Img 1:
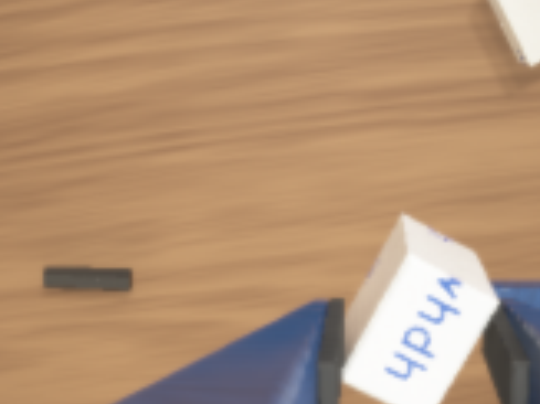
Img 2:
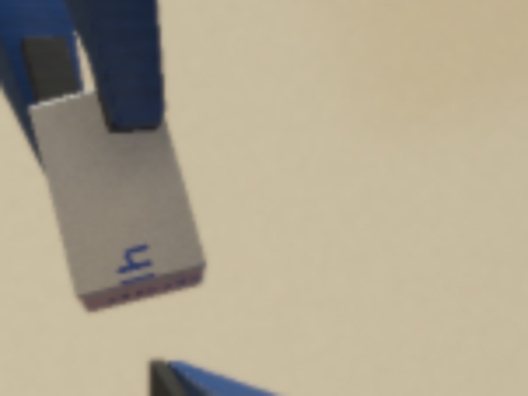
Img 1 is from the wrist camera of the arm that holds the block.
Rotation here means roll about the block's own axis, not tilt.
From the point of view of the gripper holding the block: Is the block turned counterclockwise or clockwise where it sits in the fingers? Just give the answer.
clockwise
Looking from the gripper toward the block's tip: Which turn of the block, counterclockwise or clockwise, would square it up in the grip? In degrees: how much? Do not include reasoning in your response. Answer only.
counterclockwise, 29°
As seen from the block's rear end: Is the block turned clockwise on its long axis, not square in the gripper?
yes
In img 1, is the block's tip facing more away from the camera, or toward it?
away
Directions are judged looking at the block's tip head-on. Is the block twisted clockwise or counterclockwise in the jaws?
counterclockwise
